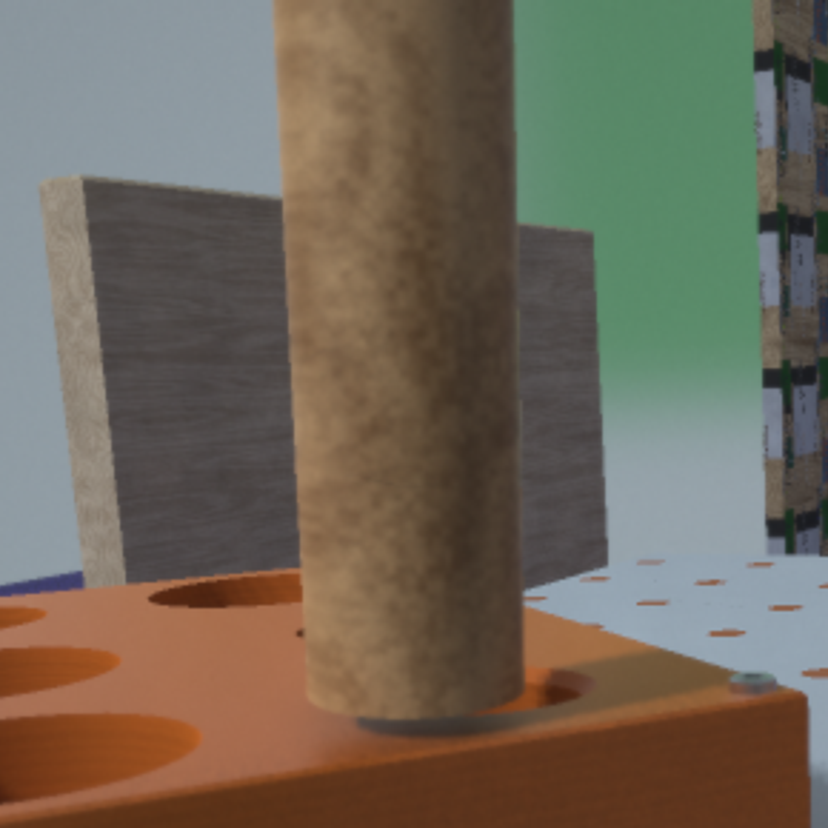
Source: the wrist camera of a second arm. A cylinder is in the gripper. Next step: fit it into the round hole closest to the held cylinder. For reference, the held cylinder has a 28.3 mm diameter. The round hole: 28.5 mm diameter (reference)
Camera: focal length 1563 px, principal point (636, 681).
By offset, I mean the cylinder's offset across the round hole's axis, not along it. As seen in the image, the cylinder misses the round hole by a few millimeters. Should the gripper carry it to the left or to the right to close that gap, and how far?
To the right, 9.0 mm

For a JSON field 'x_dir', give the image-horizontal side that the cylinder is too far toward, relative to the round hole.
left

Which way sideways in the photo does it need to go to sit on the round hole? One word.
right

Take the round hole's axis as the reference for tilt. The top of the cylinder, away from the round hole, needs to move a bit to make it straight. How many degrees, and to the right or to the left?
2.2° to the left

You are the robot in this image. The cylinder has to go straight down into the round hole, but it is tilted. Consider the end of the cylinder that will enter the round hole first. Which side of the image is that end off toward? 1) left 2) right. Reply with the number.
1

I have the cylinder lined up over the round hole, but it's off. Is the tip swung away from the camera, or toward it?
Away from the camera.

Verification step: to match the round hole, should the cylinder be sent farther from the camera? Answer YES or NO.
YES
